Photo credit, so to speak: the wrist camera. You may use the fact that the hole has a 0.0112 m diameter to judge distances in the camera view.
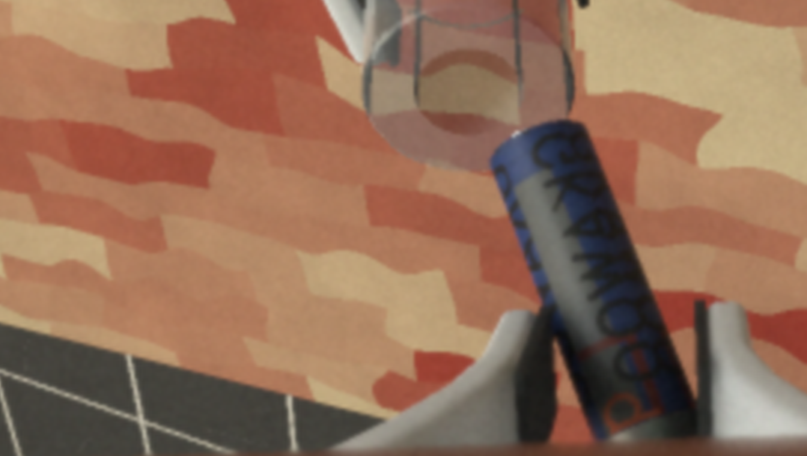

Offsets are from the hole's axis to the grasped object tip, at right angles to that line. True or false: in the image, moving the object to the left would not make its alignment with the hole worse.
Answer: True
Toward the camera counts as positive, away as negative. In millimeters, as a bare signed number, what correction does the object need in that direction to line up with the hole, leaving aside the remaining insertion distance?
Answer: 1.5
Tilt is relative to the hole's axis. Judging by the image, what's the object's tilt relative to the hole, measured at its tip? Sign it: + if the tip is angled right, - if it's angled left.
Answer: -17°
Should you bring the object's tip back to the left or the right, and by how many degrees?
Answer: The right, 17°
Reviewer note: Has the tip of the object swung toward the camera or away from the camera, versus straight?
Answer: The tip has swung 26° toward the camera.
